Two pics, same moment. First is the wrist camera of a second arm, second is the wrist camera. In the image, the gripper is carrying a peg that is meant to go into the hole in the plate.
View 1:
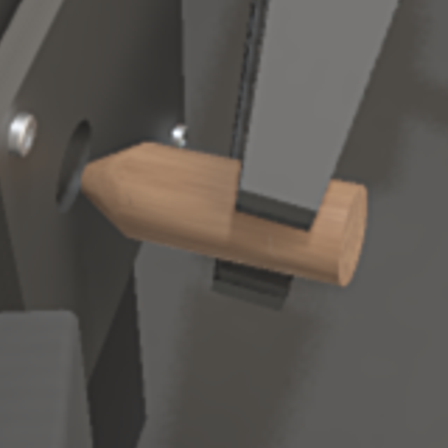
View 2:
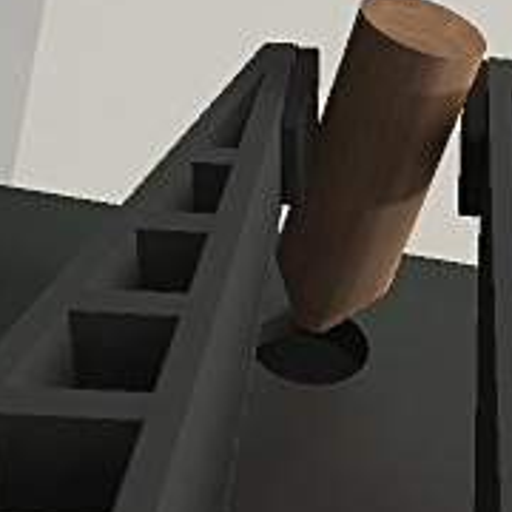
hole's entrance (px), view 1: [74, 166]
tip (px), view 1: [87, 178]
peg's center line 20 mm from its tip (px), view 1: [232, 209]
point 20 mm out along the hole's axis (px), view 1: [221, 203]
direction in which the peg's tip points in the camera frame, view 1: [-0.93, -0.15, 0.34]
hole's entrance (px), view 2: [309, 343]
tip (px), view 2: [312, 319]
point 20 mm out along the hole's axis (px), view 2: [340, 187]
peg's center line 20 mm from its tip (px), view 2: [372, 162]
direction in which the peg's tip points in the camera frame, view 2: [-0.36, 0.83, 0.43]
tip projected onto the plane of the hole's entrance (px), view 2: [309, 335]
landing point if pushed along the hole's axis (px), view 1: [71, 174]
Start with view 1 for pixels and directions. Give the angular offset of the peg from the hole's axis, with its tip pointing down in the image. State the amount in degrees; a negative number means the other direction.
2
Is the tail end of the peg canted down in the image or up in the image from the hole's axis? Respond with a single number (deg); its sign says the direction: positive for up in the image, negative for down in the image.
2
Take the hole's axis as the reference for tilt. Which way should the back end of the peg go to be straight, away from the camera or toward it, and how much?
Away from the camera, 8 degrees.
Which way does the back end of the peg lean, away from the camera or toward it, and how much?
Toward the camera, 8 degrees.
